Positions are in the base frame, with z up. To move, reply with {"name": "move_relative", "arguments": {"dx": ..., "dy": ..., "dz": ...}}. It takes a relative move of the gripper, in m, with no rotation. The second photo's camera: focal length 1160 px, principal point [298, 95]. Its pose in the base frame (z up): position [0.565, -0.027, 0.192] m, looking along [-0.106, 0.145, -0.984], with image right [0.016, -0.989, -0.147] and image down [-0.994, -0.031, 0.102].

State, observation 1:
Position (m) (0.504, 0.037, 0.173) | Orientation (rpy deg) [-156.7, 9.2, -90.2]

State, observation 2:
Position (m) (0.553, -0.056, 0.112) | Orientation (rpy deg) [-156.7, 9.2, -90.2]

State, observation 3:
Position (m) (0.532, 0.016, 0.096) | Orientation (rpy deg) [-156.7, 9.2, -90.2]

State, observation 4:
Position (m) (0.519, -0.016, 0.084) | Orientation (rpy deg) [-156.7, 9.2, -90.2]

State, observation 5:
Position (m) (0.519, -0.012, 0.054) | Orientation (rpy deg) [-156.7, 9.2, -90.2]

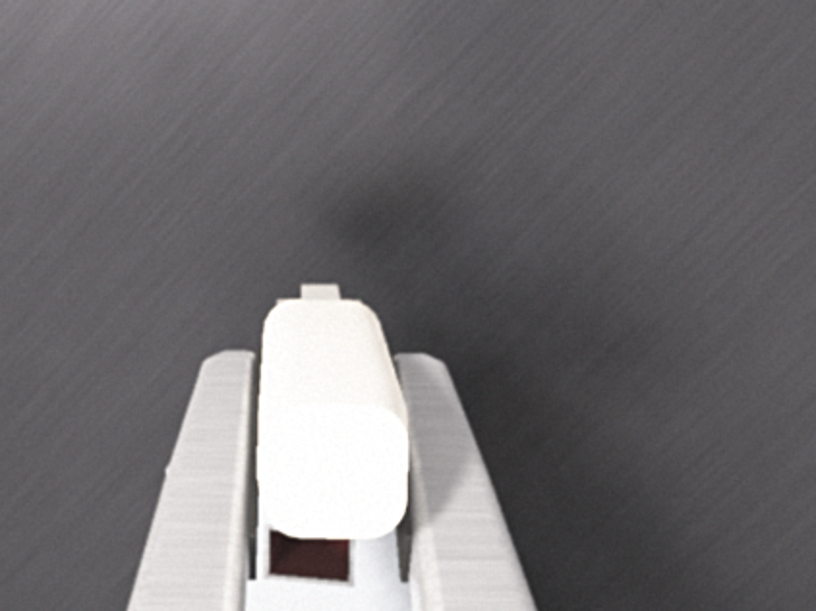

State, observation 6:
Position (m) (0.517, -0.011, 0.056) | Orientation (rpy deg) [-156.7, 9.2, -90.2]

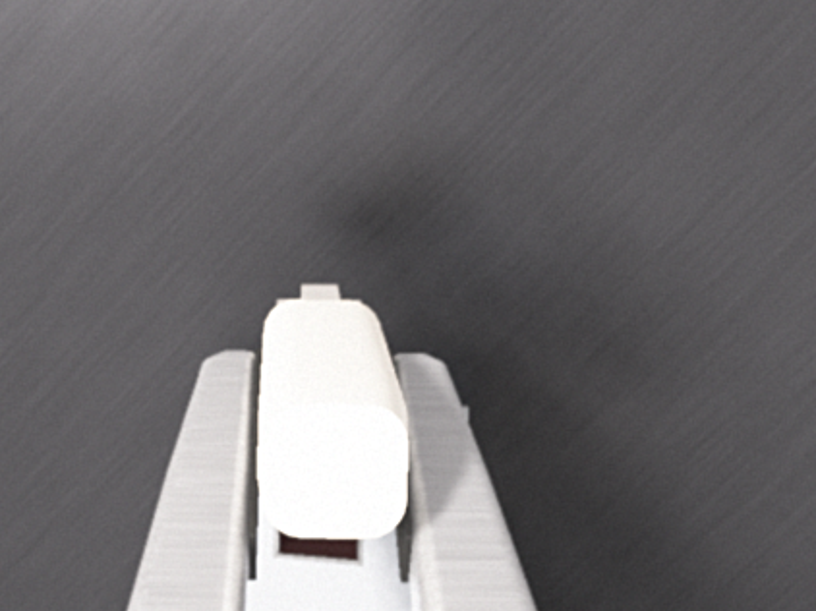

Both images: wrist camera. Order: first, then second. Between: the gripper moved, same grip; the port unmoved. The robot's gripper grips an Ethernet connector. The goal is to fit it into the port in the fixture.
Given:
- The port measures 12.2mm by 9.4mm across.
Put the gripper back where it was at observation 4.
{"name": "move_relative", "arguments": {"dx": 0.002, "dy": -0.005, "dz": 0.028}}
